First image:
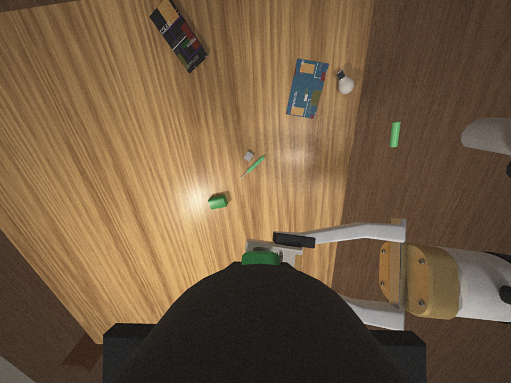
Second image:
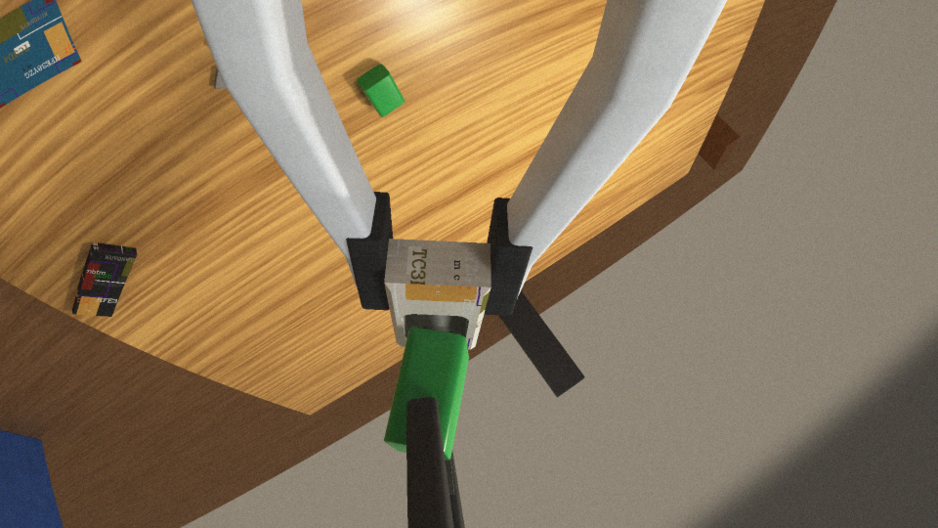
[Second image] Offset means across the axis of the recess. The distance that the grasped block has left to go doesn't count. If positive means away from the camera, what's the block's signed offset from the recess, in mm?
+6 mm
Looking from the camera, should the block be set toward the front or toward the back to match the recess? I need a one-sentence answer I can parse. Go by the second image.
It should be set toward the front.
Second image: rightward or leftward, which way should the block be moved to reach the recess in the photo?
leftward
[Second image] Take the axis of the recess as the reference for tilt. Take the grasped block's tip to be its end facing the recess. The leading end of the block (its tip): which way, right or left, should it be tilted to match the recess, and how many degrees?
Left, 9°
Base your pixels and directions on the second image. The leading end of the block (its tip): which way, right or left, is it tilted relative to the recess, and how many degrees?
Right, 9°
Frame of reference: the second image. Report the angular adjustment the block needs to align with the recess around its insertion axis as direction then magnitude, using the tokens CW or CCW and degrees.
CW 7
